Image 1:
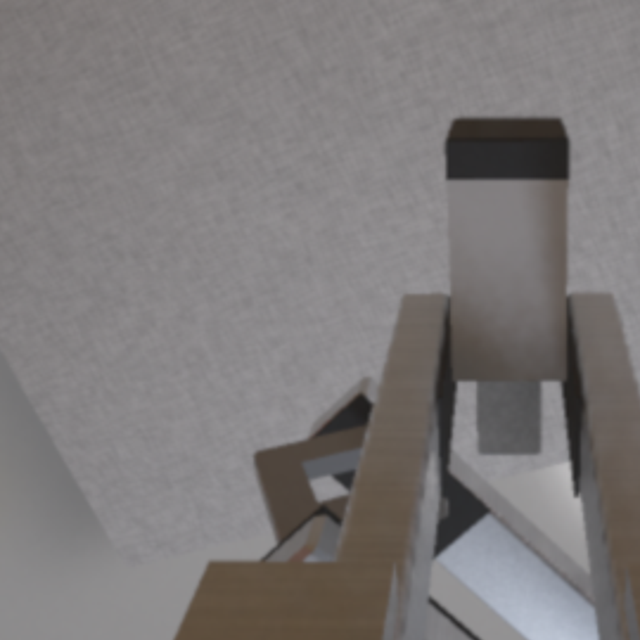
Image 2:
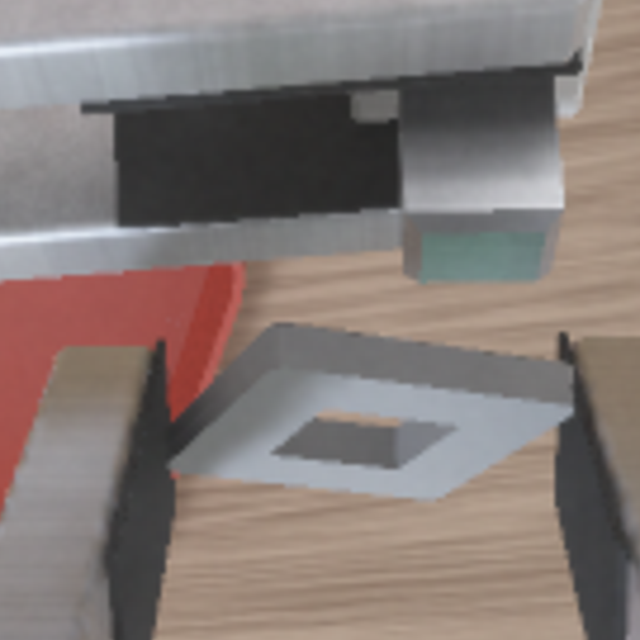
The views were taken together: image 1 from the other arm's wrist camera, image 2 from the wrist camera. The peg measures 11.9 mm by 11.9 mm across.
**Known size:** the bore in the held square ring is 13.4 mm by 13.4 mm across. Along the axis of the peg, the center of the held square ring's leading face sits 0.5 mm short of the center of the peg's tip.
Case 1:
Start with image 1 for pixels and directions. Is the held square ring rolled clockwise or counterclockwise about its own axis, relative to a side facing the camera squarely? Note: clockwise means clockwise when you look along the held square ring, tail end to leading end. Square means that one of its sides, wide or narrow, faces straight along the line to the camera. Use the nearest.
clockwise
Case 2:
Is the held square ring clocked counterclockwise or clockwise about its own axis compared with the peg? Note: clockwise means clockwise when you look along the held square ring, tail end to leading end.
clockwise
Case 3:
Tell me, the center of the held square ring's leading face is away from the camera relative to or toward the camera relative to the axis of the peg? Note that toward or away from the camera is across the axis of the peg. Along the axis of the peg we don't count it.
toward
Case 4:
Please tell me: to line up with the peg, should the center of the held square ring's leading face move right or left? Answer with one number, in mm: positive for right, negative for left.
31
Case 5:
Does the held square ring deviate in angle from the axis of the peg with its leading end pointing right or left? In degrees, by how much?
1° left
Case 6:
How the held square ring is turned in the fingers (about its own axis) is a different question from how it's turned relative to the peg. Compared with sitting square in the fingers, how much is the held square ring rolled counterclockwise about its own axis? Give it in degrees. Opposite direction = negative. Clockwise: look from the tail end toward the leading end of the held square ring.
-25
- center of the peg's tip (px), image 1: (509, 442)
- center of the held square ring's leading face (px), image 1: (345, 472)
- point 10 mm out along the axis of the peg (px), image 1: (509, 487)
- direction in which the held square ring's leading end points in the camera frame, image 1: [-0.03, -0.96, -0.29]
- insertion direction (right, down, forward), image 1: [-0.02, -0.96, -0.28]
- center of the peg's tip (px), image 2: (481, 258)
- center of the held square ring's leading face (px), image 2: (360, 397)
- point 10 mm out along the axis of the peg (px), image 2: (488, 380)
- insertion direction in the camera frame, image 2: [0.01, -0.89, 0.46]
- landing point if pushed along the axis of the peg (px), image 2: (360, 392)
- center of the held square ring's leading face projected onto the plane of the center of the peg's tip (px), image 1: (345, 469)
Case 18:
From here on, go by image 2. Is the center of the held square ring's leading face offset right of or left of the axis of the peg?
left
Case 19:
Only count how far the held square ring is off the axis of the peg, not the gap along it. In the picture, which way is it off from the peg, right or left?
left
